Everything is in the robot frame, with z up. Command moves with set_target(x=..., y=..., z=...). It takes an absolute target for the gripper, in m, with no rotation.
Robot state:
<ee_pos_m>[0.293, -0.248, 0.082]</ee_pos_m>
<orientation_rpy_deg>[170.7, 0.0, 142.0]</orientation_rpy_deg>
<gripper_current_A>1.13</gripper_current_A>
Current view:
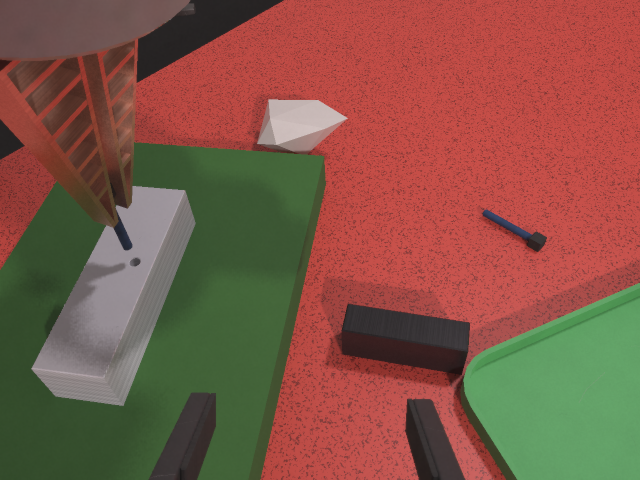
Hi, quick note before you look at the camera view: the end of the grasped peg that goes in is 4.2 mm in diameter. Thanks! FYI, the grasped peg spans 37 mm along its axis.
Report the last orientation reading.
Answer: [170.7, 0.0, 142.0]

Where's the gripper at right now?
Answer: [0.293, -0.248, 0.082]

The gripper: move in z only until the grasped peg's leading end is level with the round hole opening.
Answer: set_target(x=0.293, y=-0.248, z=0.072)
